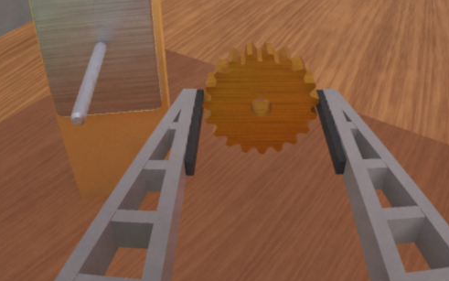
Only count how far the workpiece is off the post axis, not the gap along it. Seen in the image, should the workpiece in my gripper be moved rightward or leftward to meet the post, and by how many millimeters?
Leftward, 54.1 mm
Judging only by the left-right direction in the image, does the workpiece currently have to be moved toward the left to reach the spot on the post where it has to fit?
Yes
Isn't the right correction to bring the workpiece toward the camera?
No
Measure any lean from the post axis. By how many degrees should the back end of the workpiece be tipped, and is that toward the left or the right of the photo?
9°, toward the right.
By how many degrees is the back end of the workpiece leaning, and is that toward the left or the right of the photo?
9°, toward the left.
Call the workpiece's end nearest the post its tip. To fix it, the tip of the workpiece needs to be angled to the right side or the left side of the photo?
It needs to be angled to the left side.
